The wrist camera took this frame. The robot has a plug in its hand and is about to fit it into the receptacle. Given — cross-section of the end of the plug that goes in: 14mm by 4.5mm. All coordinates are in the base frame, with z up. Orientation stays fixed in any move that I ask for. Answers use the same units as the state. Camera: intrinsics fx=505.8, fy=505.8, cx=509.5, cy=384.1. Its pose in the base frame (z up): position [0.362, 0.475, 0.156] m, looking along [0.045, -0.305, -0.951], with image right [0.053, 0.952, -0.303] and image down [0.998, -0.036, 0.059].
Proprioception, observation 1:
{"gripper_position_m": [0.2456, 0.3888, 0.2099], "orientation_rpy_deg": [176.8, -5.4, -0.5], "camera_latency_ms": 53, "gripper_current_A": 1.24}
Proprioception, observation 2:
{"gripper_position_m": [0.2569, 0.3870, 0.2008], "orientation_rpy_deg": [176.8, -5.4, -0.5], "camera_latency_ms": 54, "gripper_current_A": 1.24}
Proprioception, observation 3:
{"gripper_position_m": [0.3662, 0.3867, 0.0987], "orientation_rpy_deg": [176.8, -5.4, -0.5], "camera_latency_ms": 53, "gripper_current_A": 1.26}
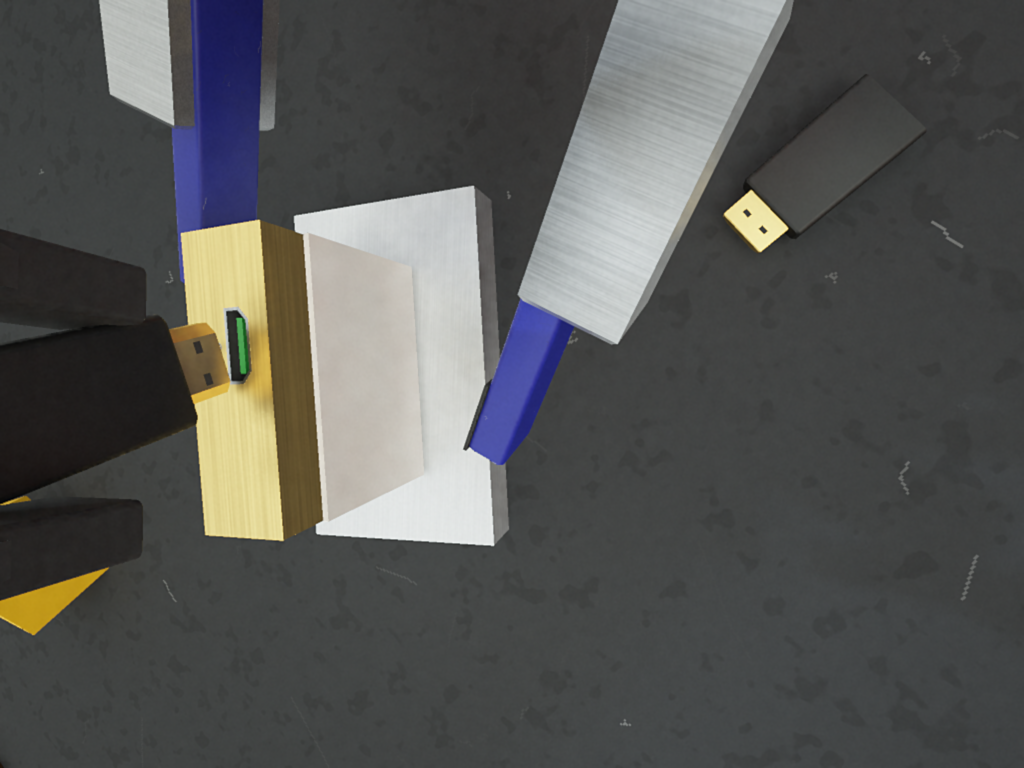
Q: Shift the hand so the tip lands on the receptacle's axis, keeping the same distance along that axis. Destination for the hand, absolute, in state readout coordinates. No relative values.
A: [0.3639, 0.3883, 0.0987]
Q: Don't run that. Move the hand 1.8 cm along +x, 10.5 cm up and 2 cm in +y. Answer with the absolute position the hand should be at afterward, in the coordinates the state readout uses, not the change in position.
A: [0.3842, 0.4067, 0.2037]
